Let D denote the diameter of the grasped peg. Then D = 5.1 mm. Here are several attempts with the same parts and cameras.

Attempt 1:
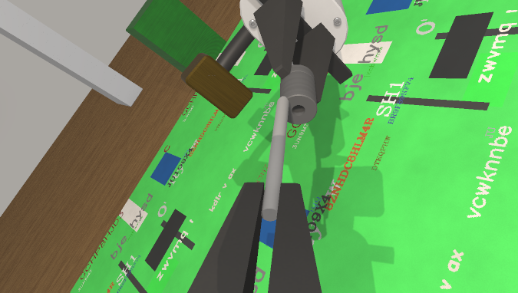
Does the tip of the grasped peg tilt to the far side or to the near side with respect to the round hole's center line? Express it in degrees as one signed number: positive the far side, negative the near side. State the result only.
6
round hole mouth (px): (298, 110)
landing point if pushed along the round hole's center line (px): (283, 98)
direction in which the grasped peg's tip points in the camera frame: [0.01, -0.55, 0.83]
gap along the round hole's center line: 0 mm

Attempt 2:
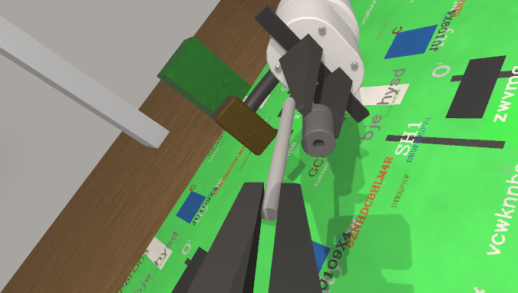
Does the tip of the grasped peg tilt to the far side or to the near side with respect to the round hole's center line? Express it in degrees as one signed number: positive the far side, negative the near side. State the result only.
0
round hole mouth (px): (318, 144)
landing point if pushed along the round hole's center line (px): (291, 90)
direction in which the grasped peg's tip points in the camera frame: [0.06, -0.54, 0.84]
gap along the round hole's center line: 9 mm

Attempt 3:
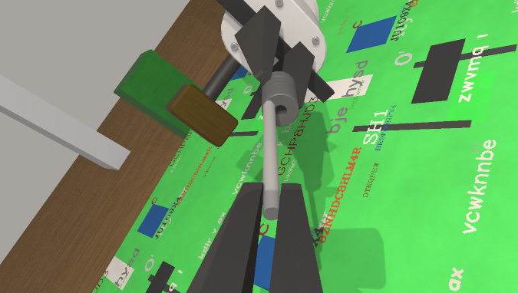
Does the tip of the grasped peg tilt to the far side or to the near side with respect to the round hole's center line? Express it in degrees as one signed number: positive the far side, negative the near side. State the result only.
0
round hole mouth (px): (280, 110)
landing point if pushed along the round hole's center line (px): (268, 100)
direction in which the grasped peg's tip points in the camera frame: [-0.09, -0.52, 0.85]
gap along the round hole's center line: 3 mm
